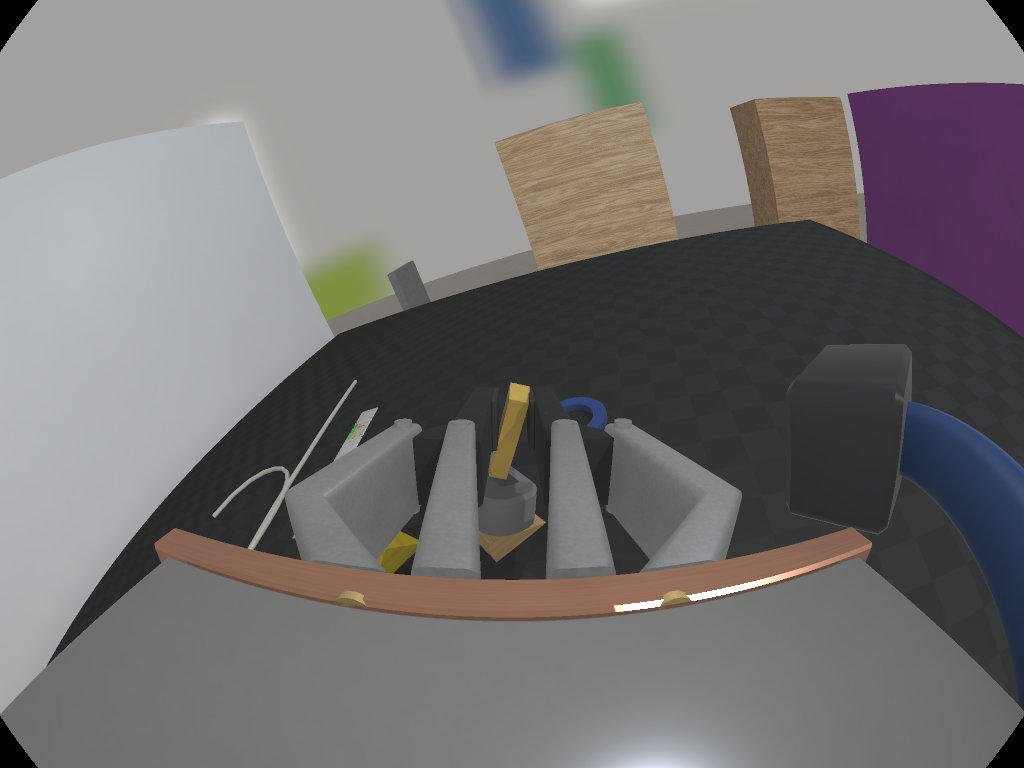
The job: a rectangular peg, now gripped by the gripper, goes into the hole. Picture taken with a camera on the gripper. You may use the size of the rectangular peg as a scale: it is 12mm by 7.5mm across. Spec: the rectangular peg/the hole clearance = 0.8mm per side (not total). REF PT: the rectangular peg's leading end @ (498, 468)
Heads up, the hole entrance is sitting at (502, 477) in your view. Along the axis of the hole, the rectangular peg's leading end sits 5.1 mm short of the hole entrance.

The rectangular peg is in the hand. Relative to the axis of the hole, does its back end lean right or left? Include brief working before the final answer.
Tip at (498, 468)
30 mm back along its center line: (514, 412)
If it were straight, that would be at (500, 402)
The difference has a component of 13.4 px right
At about 2.53 px/mm, that's 13.4 / 2.53 = 5.3 mm
Its back end leans asin(5.3 / 30) = 10° that way, so its tip points left
Answer: Right

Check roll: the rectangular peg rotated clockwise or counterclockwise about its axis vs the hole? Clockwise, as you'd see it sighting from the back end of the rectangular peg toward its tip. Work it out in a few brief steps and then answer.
Across its tip, its midline runs from (490, 466) to (507, 470)
Matched to the hole, that would run from (491, 470) to (506, 466)
So it's rolled about 34° clockwise
Answer: Clockwise

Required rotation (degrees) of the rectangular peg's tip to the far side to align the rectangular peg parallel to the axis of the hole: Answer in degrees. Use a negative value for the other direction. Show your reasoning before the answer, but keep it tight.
If it were straight, the rectangular peg would be seen about 63° from end-on
It's seen about 47° from end-on
Its back end leans 63 - 47 = 16° to the near side, so its tip points to the far side
Answer: -16

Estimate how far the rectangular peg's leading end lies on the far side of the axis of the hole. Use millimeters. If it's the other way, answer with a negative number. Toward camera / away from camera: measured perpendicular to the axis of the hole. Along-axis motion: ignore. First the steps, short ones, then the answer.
Tip at (498, 468), hole at (502, 477)
Gap along the axis ≈ 5.1 mm
Pushed straight in, it lands at (498, 478)
Its miss has a component of 1.0 px to the near side
Scale that way ≈ 1.09 px/mm
Offset = 1.0 / 1.09 = 0.9 mm
Answer: -0.9

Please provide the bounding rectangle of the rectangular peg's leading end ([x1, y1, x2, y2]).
[488, 457, 507, 479]

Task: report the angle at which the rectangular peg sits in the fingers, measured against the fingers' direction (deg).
71

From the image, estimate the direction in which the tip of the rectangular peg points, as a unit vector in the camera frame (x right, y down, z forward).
[-0.22, 0.84, 0.50]
